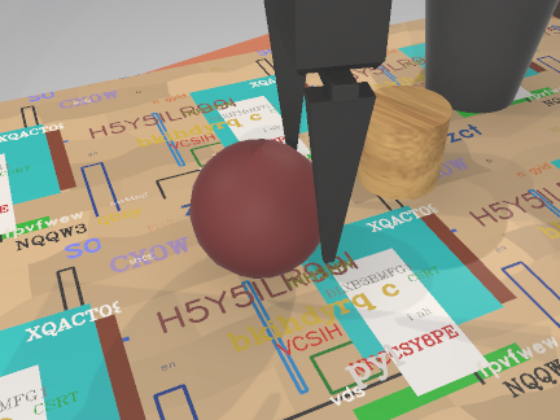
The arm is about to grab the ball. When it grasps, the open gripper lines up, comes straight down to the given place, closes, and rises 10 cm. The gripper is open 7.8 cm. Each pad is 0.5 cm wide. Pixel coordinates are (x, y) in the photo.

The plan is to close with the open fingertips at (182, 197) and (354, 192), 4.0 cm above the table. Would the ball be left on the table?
No.
